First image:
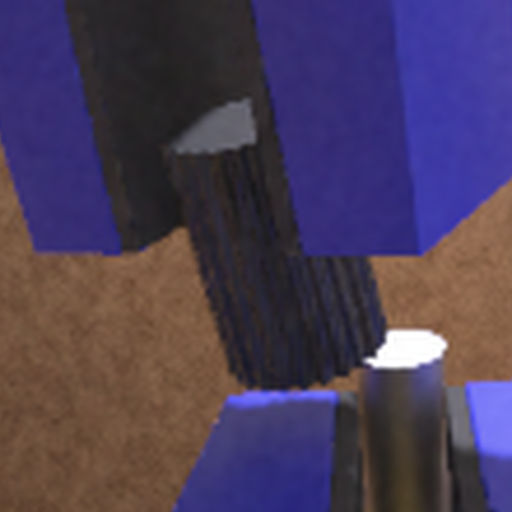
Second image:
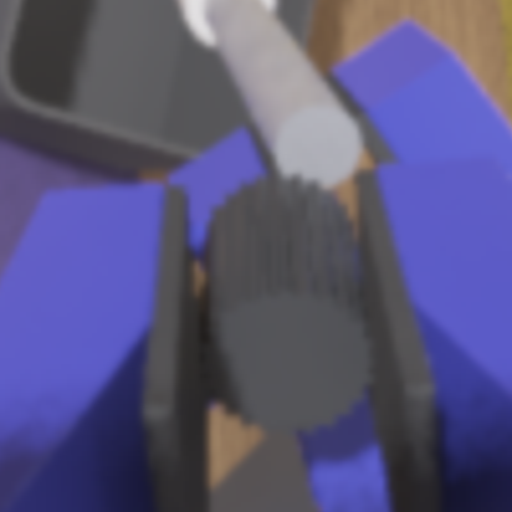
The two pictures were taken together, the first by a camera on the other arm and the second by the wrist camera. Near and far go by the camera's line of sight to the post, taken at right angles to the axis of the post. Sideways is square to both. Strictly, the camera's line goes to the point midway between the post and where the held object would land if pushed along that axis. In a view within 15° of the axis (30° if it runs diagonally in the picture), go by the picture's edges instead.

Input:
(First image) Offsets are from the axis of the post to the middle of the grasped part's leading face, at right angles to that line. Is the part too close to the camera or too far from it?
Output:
Too close
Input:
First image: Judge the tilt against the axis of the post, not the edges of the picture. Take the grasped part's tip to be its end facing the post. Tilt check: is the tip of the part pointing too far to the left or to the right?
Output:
right
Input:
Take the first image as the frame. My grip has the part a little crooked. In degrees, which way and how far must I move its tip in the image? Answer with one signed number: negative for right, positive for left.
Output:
10°
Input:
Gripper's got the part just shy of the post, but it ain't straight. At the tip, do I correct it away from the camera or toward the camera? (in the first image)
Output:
Toward
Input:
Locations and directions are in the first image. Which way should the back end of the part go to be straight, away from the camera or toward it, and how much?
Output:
Away from the camera, 2 degrees.
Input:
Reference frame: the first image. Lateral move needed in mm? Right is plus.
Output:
8 mm
